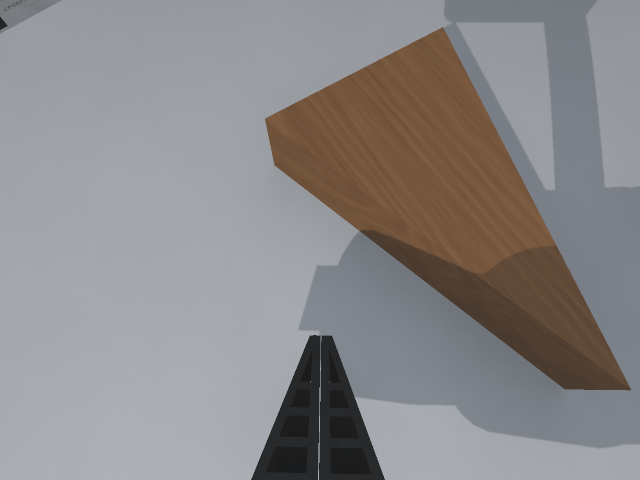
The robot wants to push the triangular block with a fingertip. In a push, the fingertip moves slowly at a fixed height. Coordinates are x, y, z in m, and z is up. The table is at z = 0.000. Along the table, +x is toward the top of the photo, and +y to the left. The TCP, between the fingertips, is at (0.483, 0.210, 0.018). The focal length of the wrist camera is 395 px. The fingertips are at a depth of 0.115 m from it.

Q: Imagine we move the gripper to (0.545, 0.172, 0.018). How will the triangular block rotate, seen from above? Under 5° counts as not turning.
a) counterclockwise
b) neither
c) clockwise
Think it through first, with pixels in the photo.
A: The push goes from (320, 347) to (429, 161).
In the photo, it goes mostly up.
The center of mass is at (420, 179). Projected to the push's height, it's at (423, 174).
The push's line passes through the center of mass.
Pushing up, through the center of mass, slides it with almost no turn.
Answer: b

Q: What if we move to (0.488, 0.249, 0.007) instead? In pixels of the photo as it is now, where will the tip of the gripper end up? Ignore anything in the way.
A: (198, 333)

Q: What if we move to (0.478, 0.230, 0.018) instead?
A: (250, 364)
